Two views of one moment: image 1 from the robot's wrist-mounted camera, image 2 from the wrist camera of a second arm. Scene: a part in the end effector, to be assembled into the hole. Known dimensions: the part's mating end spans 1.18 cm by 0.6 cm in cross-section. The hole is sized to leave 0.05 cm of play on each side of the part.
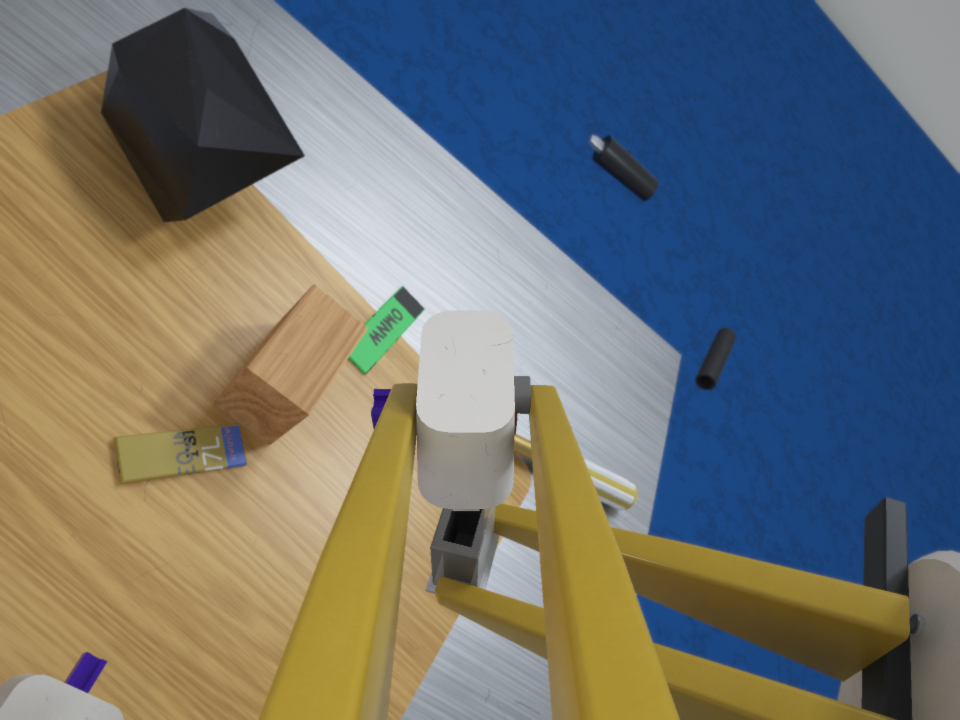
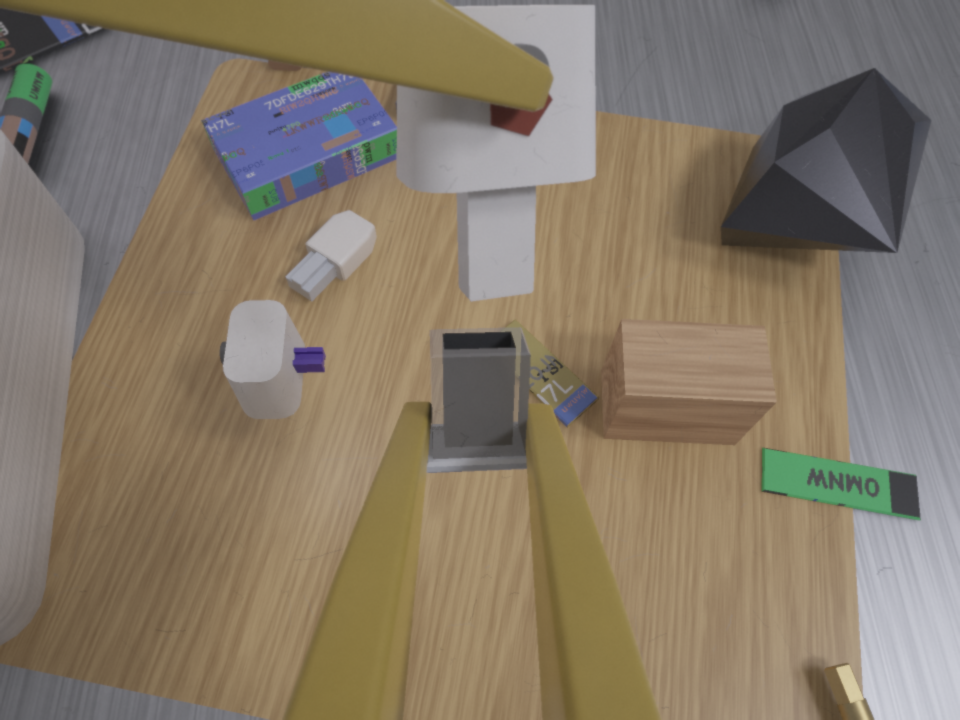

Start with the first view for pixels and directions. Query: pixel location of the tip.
(466, 488)

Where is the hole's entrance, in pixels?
(464, 519)

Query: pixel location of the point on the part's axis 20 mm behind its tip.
(466, 442)

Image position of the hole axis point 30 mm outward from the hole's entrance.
(464, 450)

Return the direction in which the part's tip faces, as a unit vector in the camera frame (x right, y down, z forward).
[-0.01, 0.63, 0.78]

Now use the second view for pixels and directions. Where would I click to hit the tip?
(495, 291)

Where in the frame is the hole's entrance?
(478, 340)

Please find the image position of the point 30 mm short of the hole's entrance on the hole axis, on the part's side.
(480, 173)

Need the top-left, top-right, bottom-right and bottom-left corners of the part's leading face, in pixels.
(460, 290), (519, 282), (531, 293), (470, 301)

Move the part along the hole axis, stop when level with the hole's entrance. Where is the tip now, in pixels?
(494, 339)

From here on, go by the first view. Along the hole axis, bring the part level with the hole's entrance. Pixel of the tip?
(466, 508)

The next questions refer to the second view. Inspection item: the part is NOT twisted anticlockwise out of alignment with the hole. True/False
False

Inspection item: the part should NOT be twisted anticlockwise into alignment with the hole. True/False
True

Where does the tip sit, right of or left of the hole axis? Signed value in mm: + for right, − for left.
3

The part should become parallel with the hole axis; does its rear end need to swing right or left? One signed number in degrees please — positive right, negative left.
1.2
